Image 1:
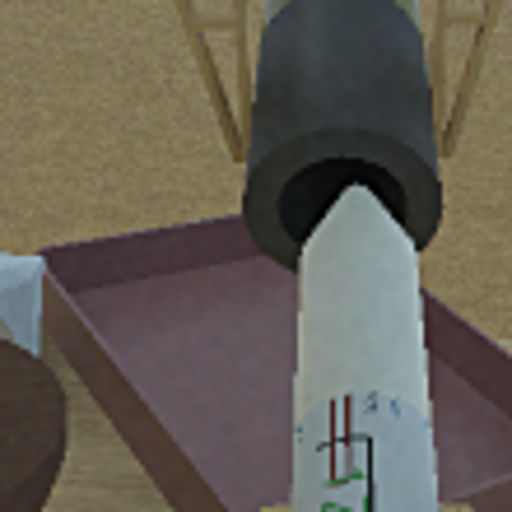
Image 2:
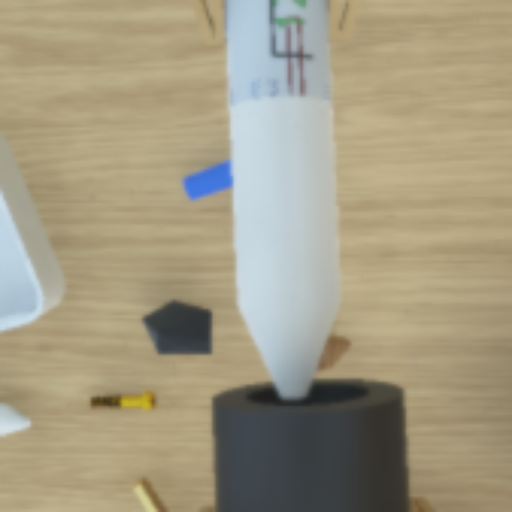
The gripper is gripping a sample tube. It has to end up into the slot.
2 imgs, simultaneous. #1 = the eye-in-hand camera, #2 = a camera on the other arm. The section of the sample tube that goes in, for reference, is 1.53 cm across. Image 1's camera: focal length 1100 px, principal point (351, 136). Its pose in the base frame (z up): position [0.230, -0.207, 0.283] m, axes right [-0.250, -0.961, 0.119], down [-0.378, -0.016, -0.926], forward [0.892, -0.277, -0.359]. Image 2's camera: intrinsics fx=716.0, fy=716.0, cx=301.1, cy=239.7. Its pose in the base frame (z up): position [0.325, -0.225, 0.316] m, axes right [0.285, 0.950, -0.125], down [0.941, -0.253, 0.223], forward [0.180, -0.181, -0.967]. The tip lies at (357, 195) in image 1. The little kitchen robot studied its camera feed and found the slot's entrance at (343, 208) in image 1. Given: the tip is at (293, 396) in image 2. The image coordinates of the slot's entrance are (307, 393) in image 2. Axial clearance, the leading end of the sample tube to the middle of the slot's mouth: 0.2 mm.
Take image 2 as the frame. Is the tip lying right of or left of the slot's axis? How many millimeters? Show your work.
Tip at (293, 396), slot at (307, 393)
Gap along the axis ≈ 0.2 mm
Pushed straight in, it lands at (293, 397)
Its miss has a component of 14.1 px left
Scale that way ≈ 6.72 px/mm
Offset = 14.1 / 6.72 = 2.1 mm
So: Left, 2.1 mm

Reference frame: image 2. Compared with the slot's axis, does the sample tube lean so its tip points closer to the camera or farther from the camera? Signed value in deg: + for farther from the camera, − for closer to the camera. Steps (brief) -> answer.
If it were straight, the sample tube would be seen about 80° from end-on
It's seen about 80° from end-on
Its tail end leans 80 - 80 = 0°
So: 0

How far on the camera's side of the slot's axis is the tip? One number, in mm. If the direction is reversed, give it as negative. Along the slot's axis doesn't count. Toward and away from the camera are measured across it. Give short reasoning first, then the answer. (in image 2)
Image 2: tip at (293, 396), slot at (307, 393)
Image 1: tip at (357, 195), slot at (343, 208)
Let g be the gap along the axis, d the offset away from image 2's camera, and s the offset to the right in image 2
s ≈ -2.1 mm
In image 2 it looks -0.3 mm out along the axis: 0.99 g + 0.17 d = -0.3
In image 1 it looks -1.9 mm out along the axis: 0.64 g + 0.77 d + 0.02 s = -1.9
Solving: g = 0.1 mm, d = -2.5 mm
So: 2.5
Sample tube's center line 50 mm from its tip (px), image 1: (364, 496)
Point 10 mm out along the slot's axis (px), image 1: (343, 256)
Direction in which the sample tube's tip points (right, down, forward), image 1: [-0.01, -0.59, 0.81]
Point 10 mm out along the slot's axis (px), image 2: (304, 326)
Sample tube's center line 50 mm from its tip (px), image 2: (278, 60)
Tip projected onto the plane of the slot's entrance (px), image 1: (357, 194)
